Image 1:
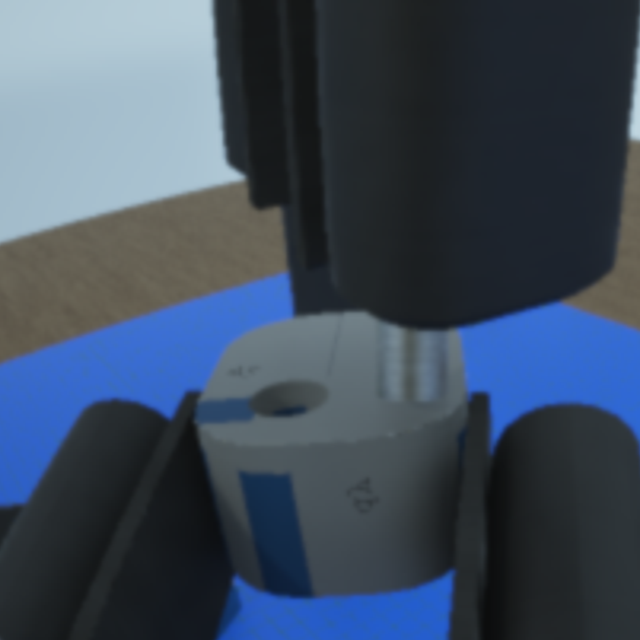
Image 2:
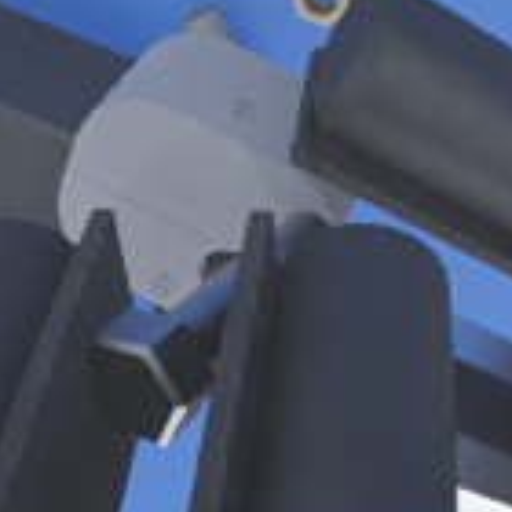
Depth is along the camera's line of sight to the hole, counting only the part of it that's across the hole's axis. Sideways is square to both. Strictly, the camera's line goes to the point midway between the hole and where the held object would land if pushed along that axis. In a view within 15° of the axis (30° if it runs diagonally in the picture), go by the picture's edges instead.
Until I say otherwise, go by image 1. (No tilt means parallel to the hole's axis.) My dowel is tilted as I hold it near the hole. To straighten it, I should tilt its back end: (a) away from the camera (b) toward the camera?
b
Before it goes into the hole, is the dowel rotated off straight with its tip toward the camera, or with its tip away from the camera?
It's rotated with its tip toward the camera.
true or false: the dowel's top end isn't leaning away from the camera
false
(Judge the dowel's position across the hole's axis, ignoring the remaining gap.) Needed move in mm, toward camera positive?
-6 mm
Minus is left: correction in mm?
-11 mm
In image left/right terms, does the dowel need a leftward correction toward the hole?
Yes
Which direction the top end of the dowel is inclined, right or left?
It is inclined to the right.
